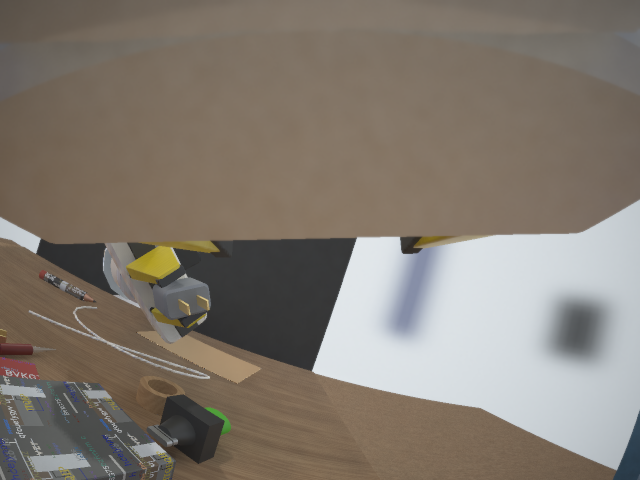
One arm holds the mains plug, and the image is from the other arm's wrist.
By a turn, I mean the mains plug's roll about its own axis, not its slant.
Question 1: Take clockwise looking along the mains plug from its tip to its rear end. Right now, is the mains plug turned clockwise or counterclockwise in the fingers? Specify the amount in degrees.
Clockwise, 21 degrees
